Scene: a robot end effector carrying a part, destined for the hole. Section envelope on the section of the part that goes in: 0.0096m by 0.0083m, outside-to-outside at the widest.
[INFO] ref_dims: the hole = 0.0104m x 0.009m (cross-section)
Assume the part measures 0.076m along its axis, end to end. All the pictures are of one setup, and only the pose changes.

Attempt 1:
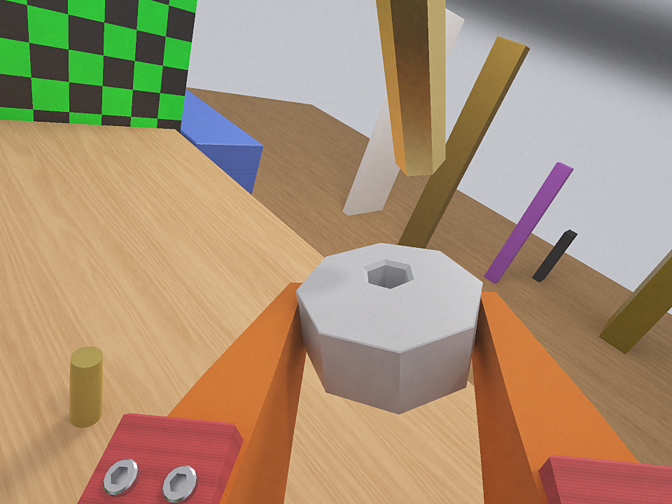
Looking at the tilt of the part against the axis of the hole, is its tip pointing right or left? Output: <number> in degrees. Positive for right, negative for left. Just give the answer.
+5
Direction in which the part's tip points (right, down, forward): [0.21, 0.63, 0.75]
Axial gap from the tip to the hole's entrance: 2.51 cm

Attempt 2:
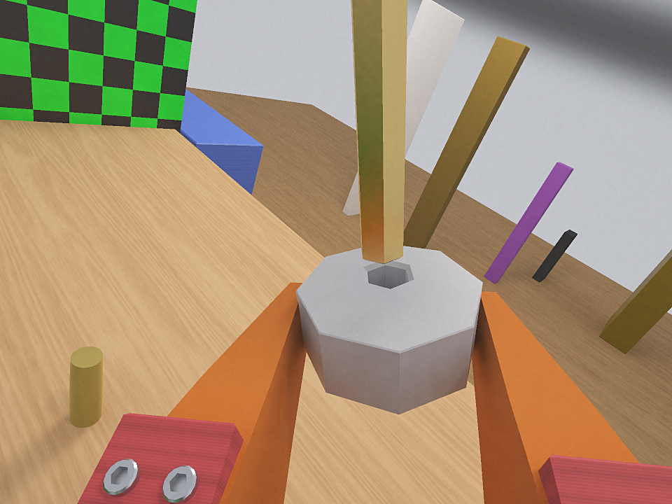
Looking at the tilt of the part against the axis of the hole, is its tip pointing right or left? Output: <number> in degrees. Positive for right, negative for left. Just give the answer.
0
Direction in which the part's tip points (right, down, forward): [0.07, 0.87, 0.49]
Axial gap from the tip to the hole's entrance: 0.72 cm

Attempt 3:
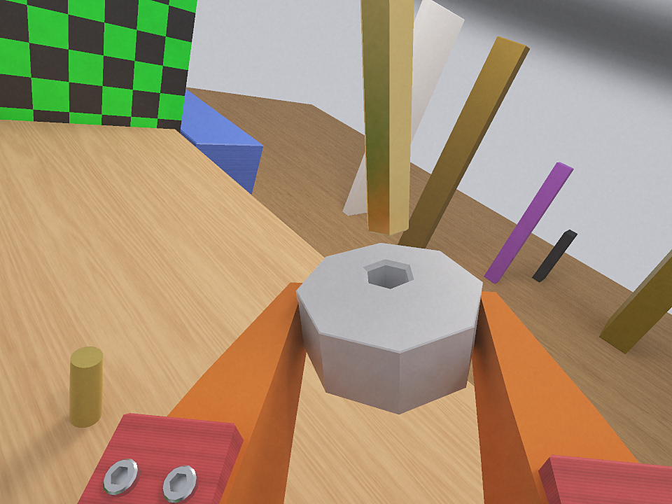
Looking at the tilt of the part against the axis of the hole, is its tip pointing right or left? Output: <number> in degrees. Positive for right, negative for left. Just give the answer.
0
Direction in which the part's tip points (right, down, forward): [0.07, 0.87, 0.49]
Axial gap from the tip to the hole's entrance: 1.16 cm

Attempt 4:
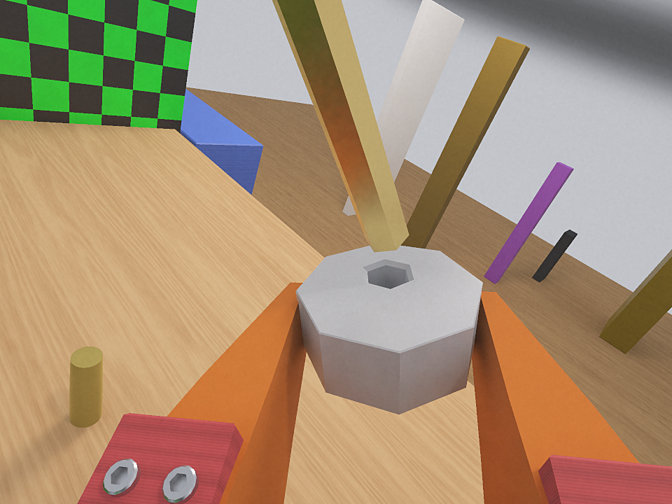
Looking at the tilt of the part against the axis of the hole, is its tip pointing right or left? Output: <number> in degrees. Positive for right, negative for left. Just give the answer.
+14
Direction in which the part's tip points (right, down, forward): [0.32, 0.69, 0.65]
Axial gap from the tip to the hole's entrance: 0.86 cm

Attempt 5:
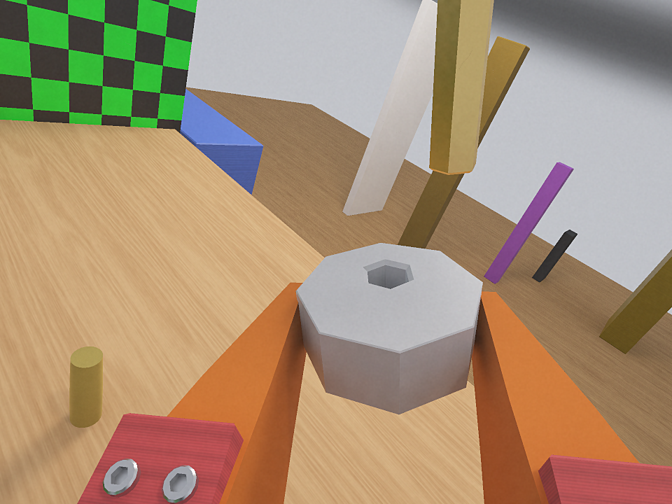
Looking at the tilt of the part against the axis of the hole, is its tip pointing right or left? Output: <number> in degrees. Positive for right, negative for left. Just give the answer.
0
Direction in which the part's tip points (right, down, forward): [0.06, 0.87, 0.49]
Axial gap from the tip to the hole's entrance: 2.33 cm

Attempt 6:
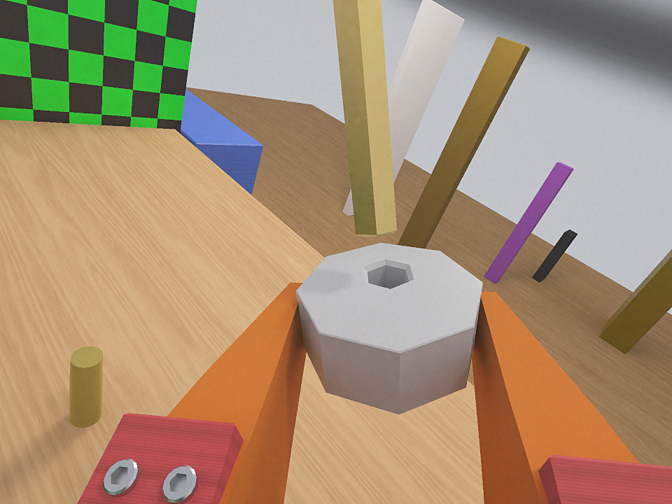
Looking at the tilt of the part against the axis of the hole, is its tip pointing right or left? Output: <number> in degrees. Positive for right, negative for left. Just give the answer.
+4
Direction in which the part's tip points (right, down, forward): [0.11, 0.96, 0.26]
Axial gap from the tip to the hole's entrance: 1.19 cm

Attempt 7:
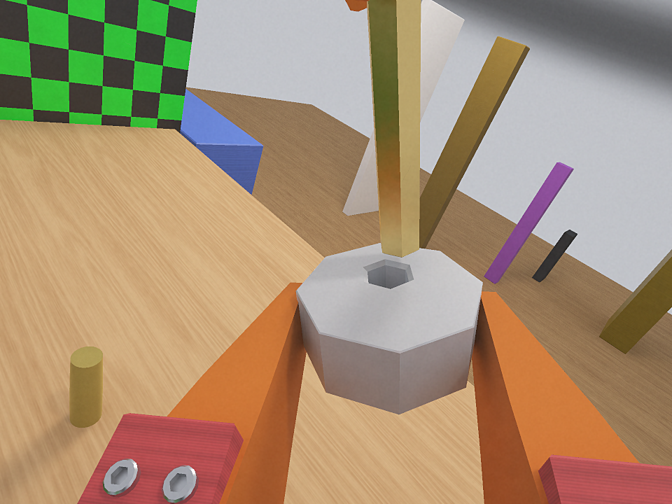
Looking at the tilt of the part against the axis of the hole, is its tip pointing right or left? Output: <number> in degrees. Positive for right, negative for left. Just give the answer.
+2
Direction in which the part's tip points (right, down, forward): [0.11, 0.82, 0.56]
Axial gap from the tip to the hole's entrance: 0.42 cm
